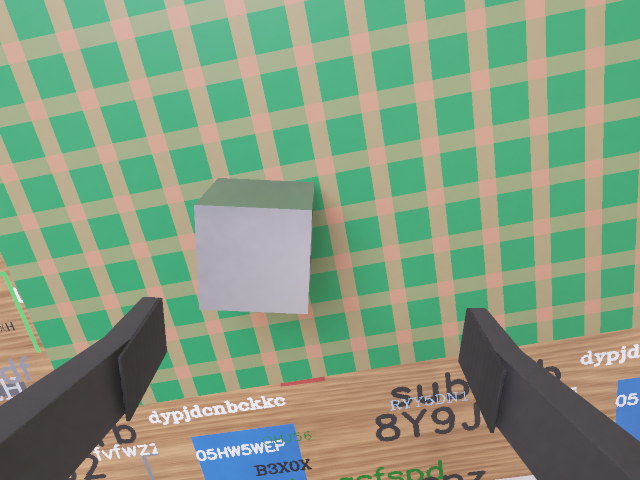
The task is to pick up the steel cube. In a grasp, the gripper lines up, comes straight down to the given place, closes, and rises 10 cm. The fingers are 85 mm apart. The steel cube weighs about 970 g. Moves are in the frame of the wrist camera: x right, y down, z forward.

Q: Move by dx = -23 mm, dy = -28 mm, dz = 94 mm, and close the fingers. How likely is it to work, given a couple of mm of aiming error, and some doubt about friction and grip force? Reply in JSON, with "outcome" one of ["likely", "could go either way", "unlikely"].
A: {"outcome": "likely"}

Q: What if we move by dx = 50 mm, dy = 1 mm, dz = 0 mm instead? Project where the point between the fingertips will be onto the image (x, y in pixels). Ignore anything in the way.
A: (488, 332)

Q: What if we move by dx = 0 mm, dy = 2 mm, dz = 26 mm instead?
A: (314, 321)

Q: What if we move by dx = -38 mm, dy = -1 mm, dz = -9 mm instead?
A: (172, 333)

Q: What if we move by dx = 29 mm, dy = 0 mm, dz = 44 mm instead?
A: (392, 307)

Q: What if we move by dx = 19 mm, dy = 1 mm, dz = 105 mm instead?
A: (354, 292)

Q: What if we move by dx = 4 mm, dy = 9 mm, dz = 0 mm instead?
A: (326, 361)

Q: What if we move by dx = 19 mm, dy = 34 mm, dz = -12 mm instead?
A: (386, 470)
